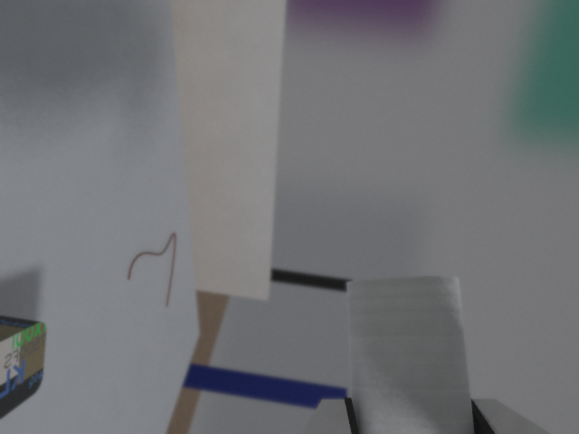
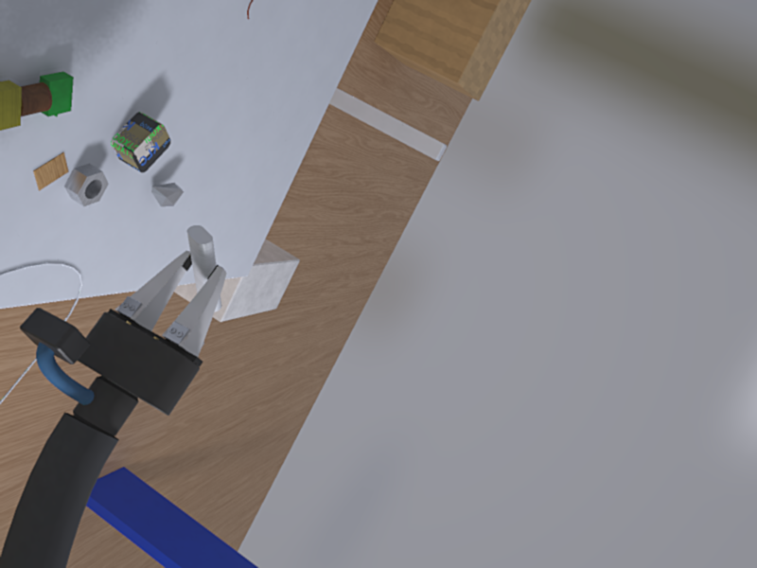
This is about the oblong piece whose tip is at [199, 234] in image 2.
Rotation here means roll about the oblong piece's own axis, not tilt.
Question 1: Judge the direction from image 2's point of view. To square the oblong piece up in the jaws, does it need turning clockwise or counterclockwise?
Counterclockwise
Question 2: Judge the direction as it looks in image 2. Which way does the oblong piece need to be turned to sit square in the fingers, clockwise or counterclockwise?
Counterclockwise
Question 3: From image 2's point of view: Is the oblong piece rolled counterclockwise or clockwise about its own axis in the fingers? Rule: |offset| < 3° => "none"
Clockwise
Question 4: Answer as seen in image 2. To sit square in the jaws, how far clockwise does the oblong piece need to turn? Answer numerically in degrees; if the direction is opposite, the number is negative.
-18
